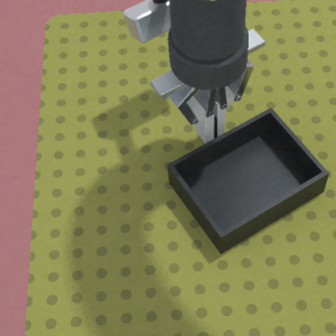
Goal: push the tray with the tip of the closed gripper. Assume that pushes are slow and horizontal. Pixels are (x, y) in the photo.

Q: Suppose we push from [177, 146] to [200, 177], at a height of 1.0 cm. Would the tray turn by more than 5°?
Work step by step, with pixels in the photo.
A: In the photo, it goes mostly down.
The center of mass is at [246, 181].
The push's line passes left of the center of mass.
Pushing down, left of the center of mass, turns it counterclockwise.
Answer: Yes.
